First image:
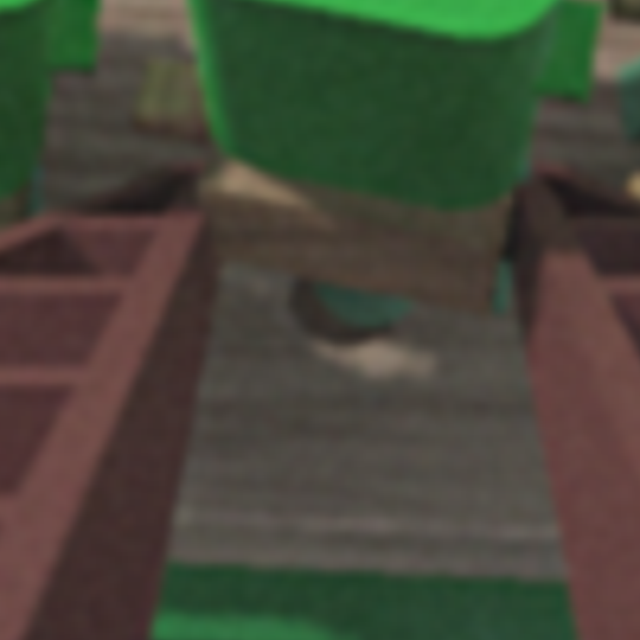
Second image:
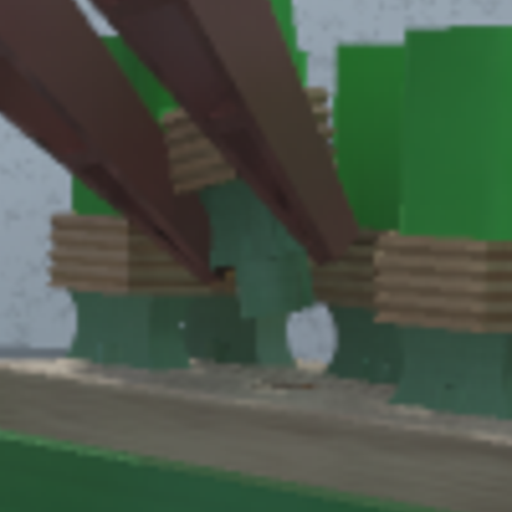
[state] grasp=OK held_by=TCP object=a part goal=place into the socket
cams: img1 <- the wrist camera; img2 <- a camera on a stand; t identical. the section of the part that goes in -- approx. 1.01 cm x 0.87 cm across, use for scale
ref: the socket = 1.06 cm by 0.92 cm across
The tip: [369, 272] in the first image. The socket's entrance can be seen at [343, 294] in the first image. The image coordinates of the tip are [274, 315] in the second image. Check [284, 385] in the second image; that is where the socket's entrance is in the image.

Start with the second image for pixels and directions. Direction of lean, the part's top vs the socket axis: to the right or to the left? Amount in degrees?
Left, 10°
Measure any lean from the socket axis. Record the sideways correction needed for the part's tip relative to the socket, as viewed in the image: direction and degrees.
Left, 10°
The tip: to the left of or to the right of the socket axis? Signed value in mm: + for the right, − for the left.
-1.7
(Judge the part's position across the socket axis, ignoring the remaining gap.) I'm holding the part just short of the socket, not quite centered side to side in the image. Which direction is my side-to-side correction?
Rightward.
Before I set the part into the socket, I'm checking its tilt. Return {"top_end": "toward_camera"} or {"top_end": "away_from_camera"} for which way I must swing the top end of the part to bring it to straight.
{"top_end": "toward_camera"}
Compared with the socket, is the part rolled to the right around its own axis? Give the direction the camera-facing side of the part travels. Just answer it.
No
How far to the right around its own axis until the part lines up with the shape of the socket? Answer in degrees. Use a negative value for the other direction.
12
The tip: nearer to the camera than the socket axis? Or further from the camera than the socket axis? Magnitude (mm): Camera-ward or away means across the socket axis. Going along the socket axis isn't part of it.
Nearer, 2.2 mm
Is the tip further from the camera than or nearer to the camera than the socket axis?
Nearer
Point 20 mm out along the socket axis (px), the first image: [383, 173]
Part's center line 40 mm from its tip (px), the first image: [370, 38]
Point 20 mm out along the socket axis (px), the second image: [289, 238]
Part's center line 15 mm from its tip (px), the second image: [258, 204]
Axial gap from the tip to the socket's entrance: 9.7 mm
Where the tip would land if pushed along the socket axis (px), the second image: [271, 386]
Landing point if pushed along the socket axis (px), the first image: [350, 327]
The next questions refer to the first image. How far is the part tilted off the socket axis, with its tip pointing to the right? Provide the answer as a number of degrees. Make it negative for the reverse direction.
7
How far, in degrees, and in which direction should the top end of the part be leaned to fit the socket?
7° to the right
